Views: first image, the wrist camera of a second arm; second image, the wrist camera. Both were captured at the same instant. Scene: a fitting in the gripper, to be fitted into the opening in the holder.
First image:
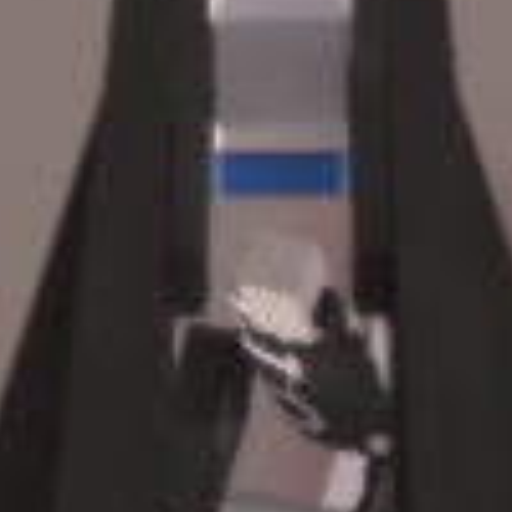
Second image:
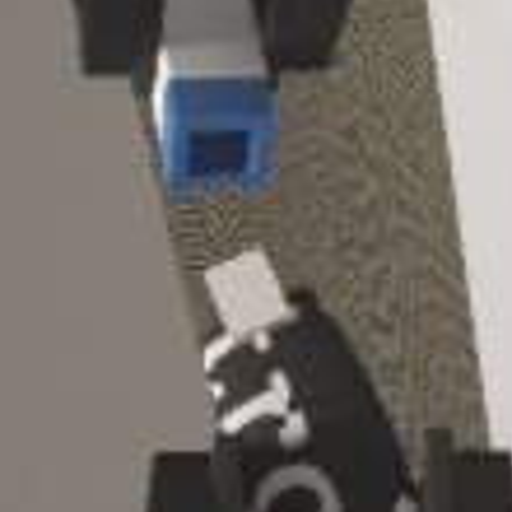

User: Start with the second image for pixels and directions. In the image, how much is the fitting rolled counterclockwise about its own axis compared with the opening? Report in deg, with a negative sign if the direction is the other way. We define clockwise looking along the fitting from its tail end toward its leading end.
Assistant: 21
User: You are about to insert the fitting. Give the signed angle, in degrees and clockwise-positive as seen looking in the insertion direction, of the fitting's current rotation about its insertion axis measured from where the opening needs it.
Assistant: -21°
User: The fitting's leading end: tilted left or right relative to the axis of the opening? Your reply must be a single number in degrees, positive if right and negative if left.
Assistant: -11
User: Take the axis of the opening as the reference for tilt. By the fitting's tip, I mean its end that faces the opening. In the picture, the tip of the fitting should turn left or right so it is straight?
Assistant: right
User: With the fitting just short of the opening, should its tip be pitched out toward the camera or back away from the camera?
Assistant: Back away from the camera
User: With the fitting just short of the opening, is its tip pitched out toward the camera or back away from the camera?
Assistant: Out toward the camera
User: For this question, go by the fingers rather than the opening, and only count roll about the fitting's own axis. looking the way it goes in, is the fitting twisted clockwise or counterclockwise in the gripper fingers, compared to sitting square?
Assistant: counterclockwise
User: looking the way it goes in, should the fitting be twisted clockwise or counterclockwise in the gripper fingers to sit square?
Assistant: clockwise
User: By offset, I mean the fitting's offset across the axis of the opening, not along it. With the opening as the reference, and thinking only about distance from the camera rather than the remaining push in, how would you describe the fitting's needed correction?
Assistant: Further from the camera
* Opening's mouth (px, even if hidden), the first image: (280, 147)
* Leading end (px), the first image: (276, 263)
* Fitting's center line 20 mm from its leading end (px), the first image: (319, 373)
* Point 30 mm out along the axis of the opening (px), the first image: (280, 334)
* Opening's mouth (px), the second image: (220, 155)
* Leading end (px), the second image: (239, 274)
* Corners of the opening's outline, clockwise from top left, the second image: (190, 134), (255, 132), (249, 176), (185, 178)
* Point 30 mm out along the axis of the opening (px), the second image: (263, 410)
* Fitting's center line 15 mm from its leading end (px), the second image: (296, 406)
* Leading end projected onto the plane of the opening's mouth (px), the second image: (218, 147)
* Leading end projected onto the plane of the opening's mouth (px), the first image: (276, 159)
